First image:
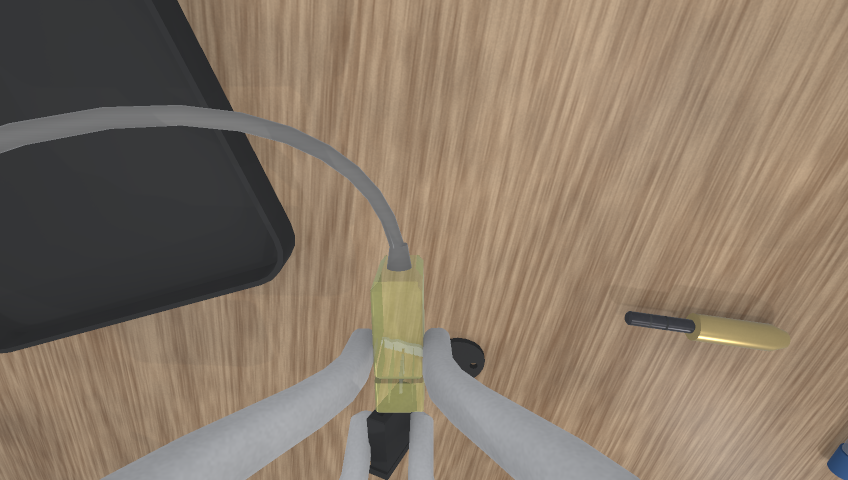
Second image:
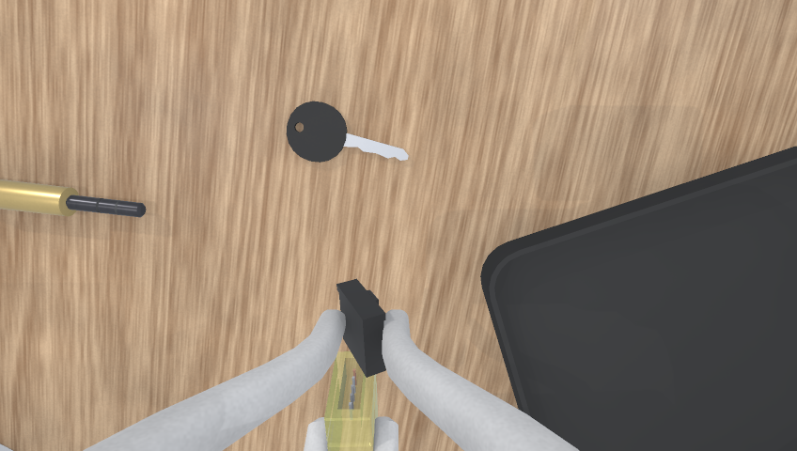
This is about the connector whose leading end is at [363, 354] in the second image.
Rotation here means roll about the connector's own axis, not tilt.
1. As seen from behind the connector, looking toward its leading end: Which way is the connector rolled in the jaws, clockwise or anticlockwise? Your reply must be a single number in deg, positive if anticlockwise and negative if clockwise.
+26
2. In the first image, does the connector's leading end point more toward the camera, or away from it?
toward
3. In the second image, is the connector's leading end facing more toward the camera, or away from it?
away
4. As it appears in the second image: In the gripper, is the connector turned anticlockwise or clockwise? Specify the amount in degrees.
anticlockwise, 26 deg
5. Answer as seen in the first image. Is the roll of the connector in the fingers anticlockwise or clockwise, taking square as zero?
clockwise
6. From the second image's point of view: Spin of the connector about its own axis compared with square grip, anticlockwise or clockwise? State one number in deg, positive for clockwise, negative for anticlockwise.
-26
